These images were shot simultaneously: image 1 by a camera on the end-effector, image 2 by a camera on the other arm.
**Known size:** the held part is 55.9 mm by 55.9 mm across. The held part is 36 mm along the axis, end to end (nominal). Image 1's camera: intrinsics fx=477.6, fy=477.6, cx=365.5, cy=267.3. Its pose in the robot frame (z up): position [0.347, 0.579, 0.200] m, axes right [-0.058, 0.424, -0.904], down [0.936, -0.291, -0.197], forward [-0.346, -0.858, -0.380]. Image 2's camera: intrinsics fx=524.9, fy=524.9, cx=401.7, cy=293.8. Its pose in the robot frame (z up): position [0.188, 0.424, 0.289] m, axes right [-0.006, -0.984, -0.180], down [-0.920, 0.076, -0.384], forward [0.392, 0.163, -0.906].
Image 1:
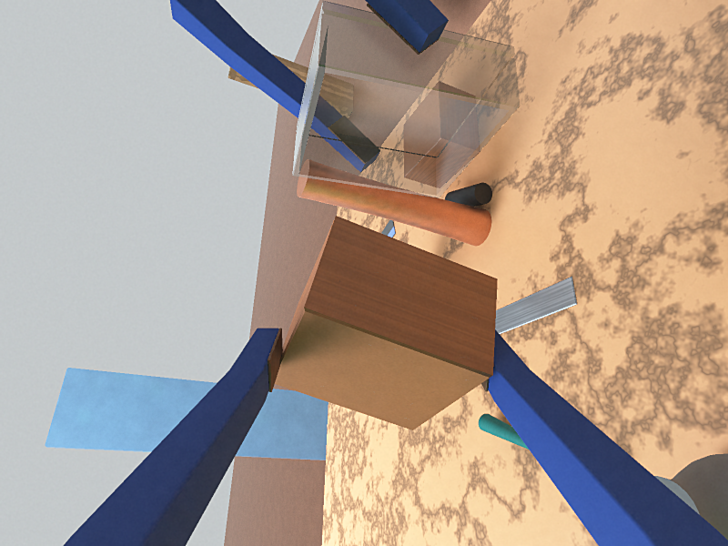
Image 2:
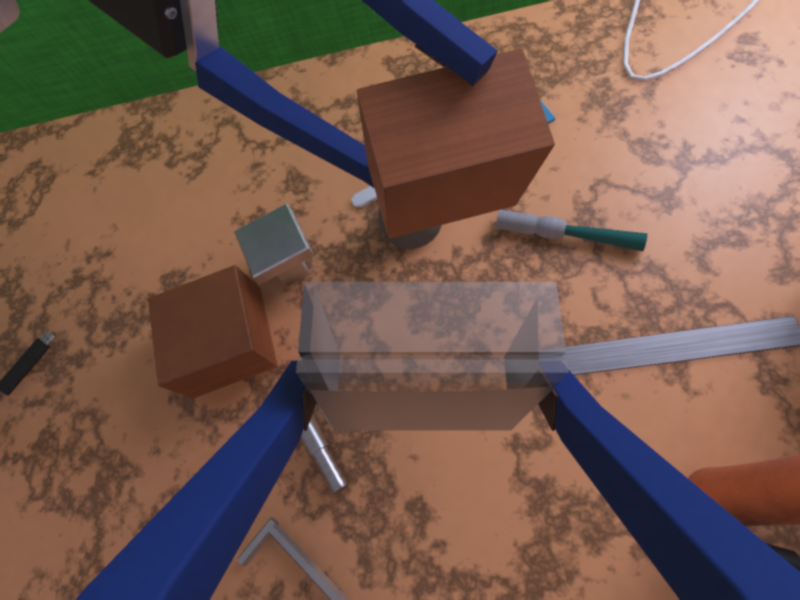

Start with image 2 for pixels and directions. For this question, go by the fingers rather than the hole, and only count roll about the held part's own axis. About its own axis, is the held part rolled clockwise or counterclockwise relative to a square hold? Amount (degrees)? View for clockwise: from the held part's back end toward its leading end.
18° clockwise

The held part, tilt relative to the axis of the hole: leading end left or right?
Right

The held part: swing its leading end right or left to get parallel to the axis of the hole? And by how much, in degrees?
14° left

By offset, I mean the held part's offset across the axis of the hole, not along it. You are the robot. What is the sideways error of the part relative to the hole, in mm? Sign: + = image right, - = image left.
+13.7 mm

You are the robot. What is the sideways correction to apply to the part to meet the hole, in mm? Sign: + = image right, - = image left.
-13.7 mm

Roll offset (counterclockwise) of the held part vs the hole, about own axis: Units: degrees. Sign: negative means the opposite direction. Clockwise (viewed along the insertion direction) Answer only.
-2

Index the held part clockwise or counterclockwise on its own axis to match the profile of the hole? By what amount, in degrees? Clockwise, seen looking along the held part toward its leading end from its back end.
2° counterclockwise

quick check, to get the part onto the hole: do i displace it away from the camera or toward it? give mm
toward the camera, 4.8 mm

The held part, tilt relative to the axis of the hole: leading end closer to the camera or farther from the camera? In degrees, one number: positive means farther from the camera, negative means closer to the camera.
17

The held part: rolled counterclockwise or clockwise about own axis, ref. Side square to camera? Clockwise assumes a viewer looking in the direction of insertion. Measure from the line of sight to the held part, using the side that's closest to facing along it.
Counterclockwise
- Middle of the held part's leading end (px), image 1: [387, 290]
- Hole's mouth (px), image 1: [391, 146]
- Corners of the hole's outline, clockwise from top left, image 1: [324, 72], [509, 110], [436, 195], [299, 174]
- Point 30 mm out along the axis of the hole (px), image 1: [390, 219]
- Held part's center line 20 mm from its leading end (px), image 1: [377, 338]
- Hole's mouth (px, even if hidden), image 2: [425, 326]
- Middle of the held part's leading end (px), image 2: [460, 199]
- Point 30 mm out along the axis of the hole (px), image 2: [423, 244]
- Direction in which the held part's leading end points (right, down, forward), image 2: [0.26, 0.95, -0.16]
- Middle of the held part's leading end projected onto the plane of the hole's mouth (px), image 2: [468, 330]
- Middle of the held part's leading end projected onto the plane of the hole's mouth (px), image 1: [389, 166]
